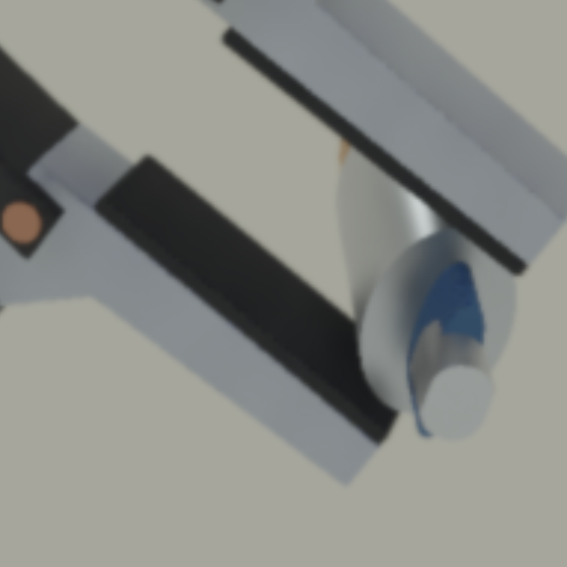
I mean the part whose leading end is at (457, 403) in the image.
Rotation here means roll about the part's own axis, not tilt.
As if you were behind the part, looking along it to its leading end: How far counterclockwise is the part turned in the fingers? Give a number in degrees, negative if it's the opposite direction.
-18
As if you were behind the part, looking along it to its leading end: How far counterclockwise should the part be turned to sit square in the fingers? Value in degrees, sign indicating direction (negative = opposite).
18
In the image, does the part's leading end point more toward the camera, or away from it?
Toward
